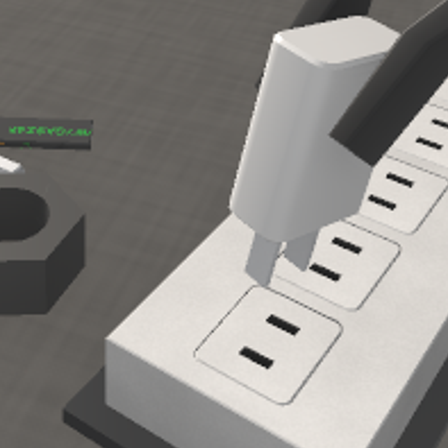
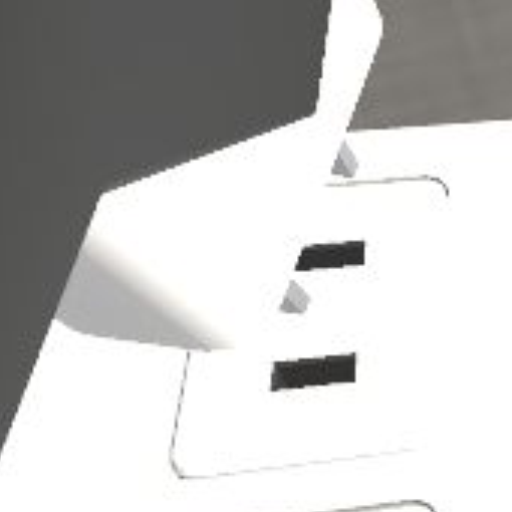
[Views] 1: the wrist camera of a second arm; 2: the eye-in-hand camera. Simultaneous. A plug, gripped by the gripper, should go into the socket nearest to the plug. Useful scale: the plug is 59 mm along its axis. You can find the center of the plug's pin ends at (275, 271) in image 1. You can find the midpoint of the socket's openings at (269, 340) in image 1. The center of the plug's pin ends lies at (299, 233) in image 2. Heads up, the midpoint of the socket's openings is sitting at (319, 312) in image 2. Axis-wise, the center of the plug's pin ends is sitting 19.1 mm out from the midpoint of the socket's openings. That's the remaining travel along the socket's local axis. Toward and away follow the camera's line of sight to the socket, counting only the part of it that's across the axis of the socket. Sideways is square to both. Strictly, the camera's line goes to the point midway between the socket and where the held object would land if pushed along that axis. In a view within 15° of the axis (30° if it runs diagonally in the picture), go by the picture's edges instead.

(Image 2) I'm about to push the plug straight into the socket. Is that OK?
Not yet. Swing the plug's top 7.5 deg right and 6.1 deg to the far side, pivoting on its leading end. Turn it 16.1 deg counterclockwise, as seen from its top. Shift the plug 1 mm left and 2 mm to the far side. Then guide it straight in.
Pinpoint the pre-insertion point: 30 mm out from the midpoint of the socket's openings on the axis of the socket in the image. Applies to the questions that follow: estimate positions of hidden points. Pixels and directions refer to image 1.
(282, 242)
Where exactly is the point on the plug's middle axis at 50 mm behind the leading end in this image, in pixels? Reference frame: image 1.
(334, 79)
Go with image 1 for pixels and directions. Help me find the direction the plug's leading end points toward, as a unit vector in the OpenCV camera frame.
[-0.16, 0.88, 0.44]
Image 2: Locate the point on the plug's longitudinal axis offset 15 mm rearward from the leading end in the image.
(243, 164)
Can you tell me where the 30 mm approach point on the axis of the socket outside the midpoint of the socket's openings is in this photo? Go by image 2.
(255, 147)
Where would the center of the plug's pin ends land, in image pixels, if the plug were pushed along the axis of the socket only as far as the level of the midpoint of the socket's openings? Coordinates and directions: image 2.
(335, 328)
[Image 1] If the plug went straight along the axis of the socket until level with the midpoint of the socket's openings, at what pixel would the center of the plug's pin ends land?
(267, 332)
